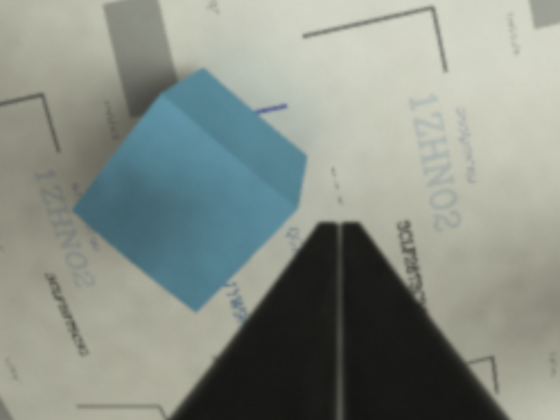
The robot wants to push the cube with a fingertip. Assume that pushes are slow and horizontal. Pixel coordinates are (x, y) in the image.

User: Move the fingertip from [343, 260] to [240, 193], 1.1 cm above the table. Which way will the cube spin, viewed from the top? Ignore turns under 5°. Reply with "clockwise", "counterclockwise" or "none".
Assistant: none

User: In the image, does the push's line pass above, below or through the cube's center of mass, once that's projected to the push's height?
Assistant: Through it

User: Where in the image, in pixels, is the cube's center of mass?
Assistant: [197, 183]

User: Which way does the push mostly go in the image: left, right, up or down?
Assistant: left
